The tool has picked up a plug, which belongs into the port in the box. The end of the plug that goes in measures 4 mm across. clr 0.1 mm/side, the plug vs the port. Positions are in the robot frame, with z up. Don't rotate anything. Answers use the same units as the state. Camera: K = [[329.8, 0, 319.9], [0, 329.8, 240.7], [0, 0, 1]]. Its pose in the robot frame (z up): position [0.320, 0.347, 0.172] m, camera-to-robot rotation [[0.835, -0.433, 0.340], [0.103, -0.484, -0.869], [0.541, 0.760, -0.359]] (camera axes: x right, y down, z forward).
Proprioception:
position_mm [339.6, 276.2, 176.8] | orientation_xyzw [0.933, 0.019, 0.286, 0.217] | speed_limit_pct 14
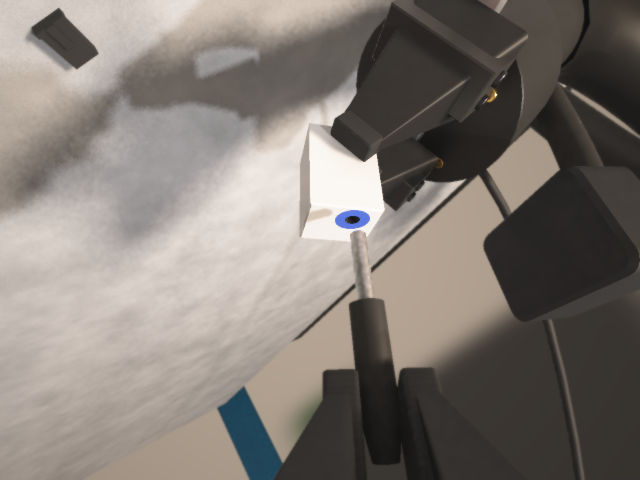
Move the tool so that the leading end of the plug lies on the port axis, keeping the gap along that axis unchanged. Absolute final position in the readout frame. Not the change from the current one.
[340.2, 269.2, 177.1]

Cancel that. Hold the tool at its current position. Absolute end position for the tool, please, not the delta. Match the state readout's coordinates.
[339.6, 276.2, 176.8]
